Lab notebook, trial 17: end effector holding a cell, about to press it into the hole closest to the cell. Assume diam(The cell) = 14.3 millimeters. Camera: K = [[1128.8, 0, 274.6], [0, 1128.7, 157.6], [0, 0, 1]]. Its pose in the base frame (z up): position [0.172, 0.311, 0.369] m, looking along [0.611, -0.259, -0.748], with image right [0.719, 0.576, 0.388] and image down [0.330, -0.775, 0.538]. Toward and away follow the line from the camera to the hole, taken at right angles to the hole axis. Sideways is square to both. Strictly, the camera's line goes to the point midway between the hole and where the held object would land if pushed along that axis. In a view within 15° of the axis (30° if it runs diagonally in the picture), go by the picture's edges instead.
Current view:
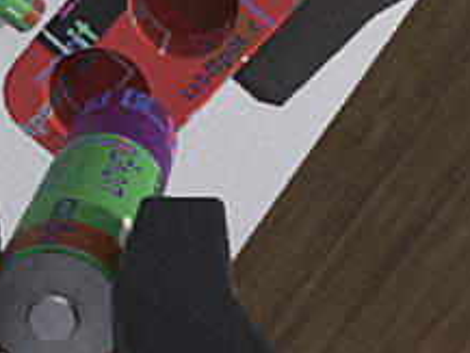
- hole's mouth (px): (97, 99)
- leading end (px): (125, 137)
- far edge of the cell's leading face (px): (105, 181)
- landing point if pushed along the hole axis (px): (134, 116)
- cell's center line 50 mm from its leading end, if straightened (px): (54, 314)
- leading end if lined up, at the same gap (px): (86, 119)

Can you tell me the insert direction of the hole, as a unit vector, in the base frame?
[0.46, 0.04, -0.89]

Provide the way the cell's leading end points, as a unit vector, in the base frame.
[0.46, 0.04, -0.89]

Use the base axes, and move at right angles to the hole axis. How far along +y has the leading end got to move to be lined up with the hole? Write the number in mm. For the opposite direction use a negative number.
-1
